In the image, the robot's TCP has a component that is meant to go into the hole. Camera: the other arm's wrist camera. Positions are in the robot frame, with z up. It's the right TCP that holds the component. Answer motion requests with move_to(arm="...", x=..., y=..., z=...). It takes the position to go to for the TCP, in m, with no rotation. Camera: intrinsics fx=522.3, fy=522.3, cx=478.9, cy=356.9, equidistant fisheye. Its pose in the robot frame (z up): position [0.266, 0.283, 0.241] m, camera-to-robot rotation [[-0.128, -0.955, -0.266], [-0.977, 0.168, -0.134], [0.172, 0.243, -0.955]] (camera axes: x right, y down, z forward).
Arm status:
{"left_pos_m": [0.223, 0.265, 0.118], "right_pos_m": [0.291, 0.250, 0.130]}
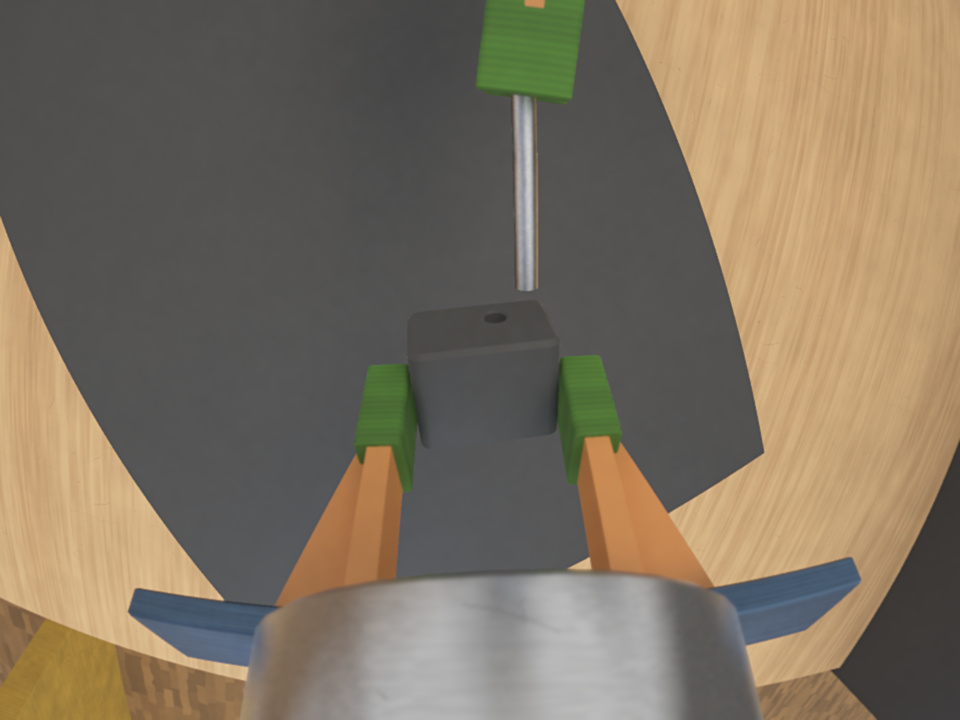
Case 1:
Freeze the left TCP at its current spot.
move_to(arm="left", x=0.223, y=0.265, z=0.118)
